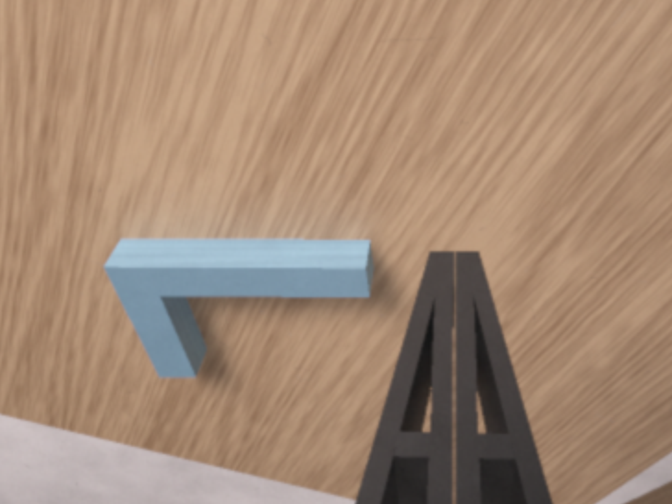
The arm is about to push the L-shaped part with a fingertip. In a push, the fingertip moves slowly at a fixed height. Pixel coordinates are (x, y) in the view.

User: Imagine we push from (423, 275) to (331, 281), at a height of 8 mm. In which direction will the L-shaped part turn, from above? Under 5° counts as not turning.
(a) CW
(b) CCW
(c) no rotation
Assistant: c
